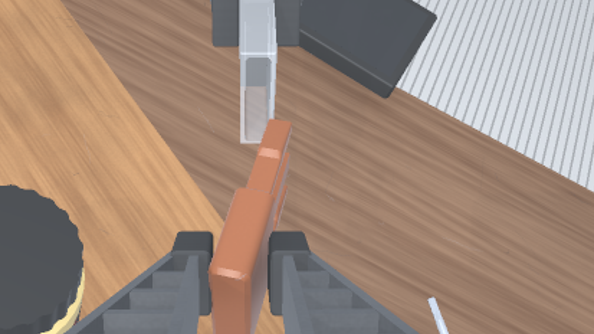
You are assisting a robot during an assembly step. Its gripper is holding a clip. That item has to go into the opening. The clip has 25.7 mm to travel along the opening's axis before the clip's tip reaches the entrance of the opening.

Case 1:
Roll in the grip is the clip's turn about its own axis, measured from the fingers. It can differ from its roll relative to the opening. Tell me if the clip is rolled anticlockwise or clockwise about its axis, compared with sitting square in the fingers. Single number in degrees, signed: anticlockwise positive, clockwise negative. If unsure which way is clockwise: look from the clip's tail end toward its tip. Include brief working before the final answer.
Across its tip, its midline runs from [267, 155] to [289, 159]
Square in the fingers, that would run from [267, 155] to [289, 159]
So it's rolled about 0°
=> 0
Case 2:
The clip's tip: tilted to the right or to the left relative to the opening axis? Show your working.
Tip at [278, 157]
30 mm back along its center line: [248, 254]
If it were straight, that would be at [283, 254]
The difference has a component of 34.9 px to the left
At about 4.58 px/mm, that's 34.9 / 4.58 = 7.6 mm
Its tail end leans asin(7.6 / 30) = 15° that way, so its tip points to the right
=> Right
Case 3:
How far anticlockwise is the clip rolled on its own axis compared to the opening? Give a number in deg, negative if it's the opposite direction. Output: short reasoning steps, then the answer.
Across its tip, its midline runs from [267, 155] to [289, 159]
Matched to the opening, that would run from [267, 155] to [289, 159]
So it's rolled about 0°
=> 0
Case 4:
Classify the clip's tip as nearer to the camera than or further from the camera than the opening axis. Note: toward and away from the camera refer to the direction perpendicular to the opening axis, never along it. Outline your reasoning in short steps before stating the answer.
Tip at [278, 157], opening at [257, 101]
Gap along the axis ≈ 25.7 mm
Pushed straight in, it lands at [275, 89]
Its miss has a component of 11.5 px nearer to the camera
Scale that way ≈ 2.96 px/mm
Offset = 11.5 / 2.96 = 3.9 mm
=> Nearer
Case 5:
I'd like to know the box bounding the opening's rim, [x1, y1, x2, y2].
[244, 57, 271, 141]
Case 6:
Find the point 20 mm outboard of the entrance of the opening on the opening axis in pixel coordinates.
[258, 153]
